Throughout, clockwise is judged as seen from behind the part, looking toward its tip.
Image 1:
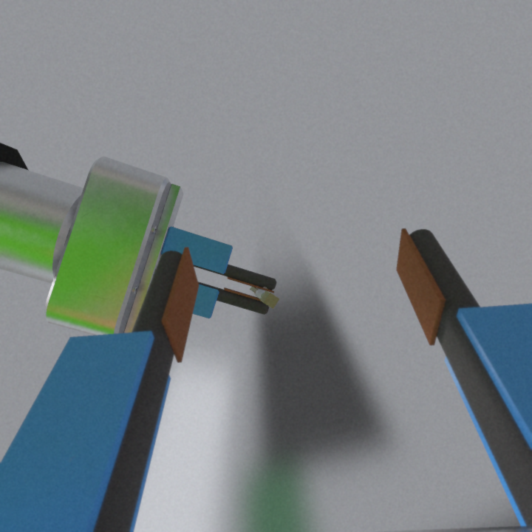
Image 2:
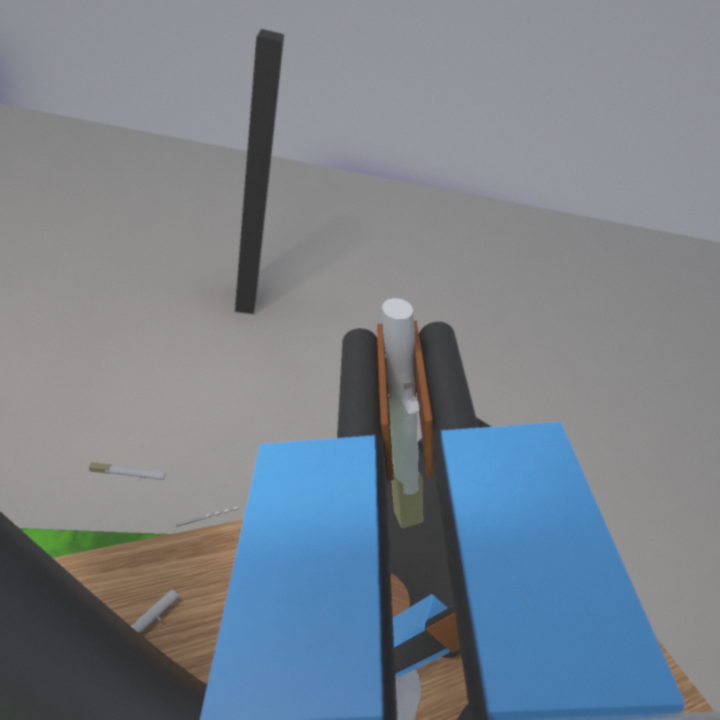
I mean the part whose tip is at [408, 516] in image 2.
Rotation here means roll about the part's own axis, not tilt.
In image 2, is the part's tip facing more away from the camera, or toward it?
Away
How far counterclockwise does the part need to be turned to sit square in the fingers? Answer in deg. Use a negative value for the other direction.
-16
